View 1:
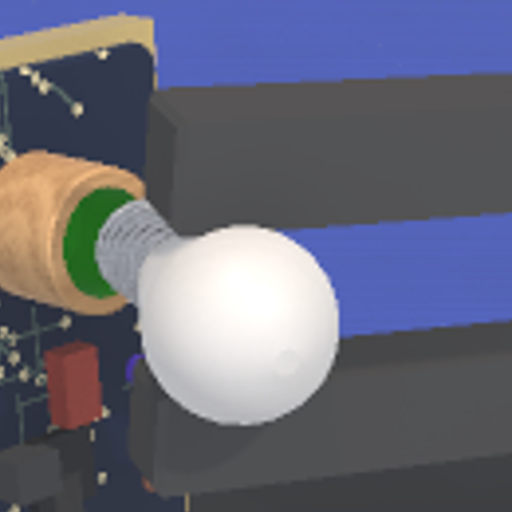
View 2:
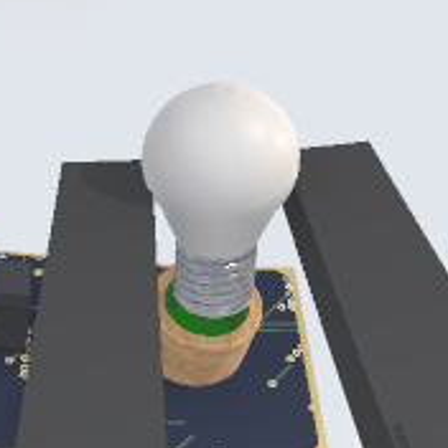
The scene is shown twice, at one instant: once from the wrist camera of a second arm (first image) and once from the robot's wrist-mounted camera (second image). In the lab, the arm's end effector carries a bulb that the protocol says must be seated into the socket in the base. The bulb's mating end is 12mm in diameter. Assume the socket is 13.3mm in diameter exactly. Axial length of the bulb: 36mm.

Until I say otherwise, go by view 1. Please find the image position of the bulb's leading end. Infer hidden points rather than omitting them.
(139, 245)

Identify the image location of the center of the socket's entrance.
(106, 242)

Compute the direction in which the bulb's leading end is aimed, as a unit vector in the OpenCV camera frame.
[-0.53, -0.46, 0.71]

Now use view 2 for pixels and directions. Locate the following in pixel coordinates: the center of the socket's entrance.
(207, 301)

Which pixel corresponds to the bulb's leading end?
(213, 295)

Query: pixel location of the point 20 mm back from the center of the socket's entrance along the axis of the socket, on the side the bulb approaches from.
(234, 228)

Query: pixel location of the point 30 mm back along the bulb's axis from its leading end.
(221, 130)

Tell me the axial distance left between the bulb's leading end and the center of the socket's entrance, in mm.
4 mm

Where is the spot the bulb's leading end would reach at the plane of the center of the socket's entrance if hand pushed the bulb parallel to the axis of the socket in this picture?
(208, 309)

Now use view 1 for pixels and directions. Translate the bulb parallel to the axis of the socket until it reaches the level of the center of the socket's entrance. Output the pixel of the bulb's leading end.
(115, 239)

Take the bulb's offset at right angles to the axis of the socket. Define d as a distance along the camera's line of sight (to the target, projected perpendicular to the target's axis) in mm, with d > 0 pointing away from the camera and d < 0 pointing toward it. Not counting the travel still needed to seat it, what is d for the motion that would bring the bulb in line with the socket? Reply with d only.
-1

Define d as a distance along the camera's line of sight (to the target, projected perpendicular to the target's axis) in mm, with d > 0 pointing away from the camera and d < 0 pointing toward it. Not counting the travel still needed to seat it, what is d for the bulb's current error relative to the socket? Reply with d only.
1

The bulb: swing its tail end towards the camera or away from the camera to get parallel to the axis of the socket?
away

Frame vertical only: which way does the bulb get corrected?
Toward the bottom

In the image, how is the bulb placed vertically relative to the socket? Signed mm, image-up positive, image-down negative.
+1 mm

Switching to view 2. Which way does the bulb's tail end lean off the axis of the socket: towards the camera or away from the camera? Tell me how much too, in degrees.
away, 14°

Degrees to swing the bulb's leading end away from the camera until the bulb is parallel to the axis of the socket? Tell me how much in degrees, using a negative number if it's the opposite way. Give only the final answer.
14
